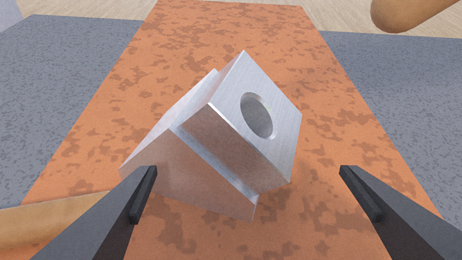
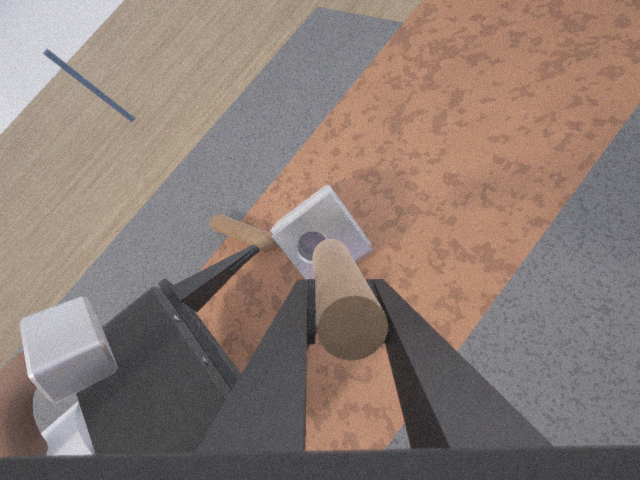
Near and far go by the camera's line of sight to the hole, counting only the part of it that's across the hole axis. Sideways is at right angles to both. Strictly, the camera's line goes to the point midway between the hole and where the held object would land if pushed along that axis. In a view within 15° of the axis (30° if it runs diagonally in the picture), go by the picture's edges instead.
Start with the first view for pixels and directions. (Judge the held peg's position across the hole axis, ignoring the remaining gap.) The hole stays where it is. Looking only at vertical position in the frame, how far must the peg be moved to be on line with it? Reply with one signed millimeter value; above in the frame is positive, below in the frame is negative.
-5.7 mm
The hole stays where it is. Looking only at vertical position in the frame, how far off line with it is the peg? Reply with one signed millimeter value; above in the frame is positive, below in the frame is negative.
+5.7 mm
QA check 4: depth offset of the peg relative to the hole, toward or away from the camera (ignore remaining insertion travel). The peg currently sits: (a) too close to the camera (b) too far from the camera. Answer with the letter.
b
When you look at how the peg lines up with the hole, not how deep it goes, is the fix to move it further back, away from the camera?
No
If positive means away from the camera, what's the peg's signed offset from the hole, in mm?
+9.8 mm
